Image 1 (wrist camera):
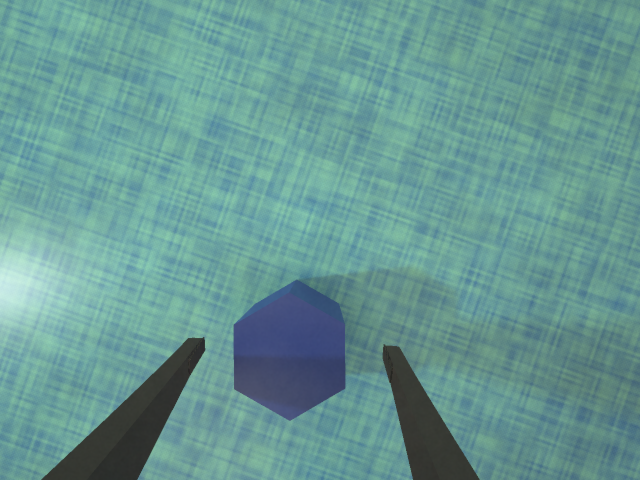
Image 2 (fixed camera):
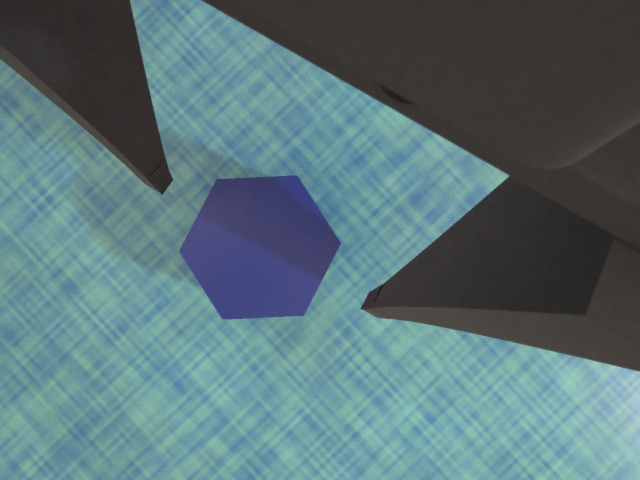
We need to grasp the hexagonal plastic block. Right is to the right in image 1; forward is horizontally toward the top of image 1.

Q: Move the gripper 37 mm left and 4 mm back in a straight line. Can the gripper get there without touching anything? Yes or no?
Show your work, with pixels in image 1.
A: Path of the gripper's tip: (293, 347) to (210, 356)
Height above the table: 28 mm to 28 mm
After 19 mm, a finger hits the hexagonal plastic block at (344, 387).
Answer: No
